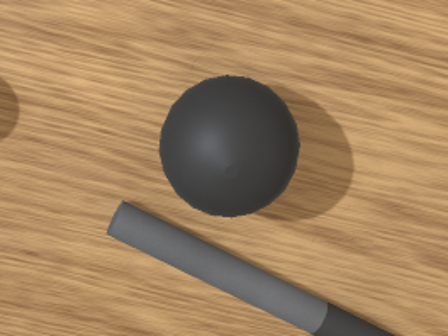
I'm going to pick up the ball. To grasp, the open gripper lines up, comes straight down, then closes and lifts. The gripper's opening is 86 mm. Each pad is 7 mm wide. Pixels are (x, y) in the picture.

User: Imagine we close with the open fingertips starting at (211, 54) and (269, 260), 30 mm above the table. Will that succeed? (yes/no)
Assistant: yes
